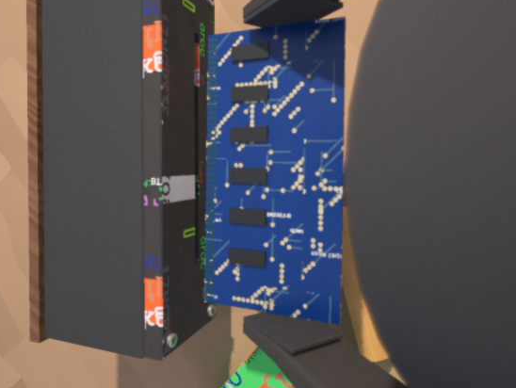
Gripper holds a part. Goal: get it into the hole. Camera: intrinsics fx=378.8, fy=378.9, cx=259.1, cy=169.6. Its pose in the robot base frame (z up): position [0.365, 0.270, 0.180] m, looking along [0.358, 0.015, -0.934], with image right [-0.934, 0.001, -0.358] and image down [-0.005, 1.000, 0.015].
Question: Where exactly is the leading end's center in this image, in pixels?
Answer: [207, 168]

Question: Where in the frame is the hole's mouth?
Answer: [197, 147]

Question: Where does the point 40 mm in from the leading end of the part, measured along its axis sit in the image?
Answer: [315, 170]

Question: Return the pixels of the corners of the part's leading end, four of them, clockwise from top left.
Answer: [207, 42], [210, 43], [206, 293], [204, 294]

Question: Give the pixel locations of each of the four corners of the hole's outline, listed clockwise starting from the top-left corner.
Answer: [194, 32], [198, 35], [199, 259], [195, 261]

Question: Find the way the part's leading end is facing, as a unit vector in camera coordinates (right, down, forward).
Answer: [-0.92, -0.02, 0.38]

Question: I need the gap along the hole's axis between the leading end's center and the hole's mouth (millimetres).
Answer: 16.6 mm

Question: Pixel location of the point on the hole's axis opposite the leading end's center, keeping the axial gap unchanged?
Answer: [232, 147]

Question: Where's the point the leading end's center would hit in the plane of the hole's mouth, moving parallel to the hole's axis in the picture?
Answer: [168, 168]

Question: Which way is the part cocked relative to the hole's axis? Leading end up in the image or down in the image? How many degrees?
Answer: up, 1°

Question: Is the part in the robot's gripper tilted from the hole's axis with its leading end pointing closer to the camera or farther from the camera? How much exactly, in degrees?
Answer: farther, 2°

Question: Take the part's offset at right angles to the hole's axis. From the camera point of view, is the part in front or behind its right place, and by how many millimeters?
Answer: In front, 21.5 mm

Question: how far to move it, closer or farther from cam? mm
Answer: farther, 21.5 mm

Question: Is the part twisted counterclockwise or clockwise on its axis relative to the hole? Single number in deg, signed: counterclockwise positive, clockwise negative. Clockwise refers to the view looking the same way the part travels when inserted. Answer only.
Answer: -1

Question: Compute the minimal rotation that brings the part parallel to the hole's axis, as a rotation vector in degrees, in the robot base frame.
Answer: [0, -2, 1]

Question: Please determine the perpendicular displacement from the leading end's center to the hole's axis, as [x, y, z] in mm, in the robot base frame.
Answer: [0.0, -8.7, -21.3]

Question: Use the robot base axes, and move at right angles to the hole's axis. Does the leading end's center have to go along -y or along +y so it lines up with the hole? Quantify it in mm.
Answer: -y, 8.7 mm
